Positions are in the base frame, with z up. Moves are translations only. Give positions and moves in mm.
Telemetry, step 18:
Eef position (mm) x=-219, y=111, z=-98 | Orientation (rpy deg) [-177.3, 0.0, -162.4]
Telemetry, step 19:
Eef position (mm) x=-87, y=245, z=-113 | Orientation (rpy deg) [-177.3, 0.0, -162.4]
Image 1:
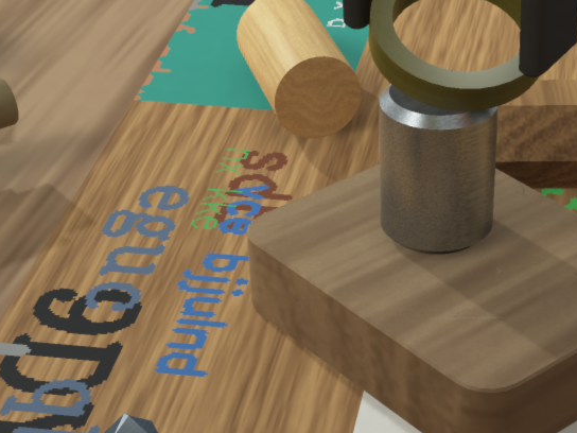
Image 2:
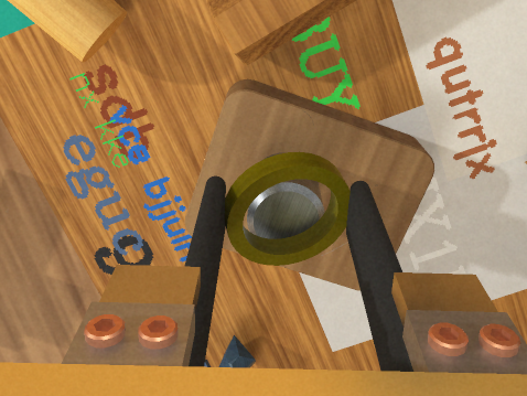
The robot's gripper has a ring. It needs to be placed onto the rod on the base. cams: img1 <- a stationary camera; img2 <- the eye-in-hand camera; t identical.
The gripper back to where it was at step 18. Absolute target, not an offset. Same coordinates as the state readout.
x=-219, y=111, z=-98
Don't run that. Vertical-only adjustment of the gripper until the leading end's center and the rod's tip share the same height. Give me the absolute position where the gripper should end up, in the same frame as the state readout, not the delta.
x=-87, y=245, z=-120
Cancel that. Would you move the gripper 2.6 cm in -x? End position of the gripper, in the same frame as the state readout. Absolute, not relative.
x=-113, y=245, z=-113
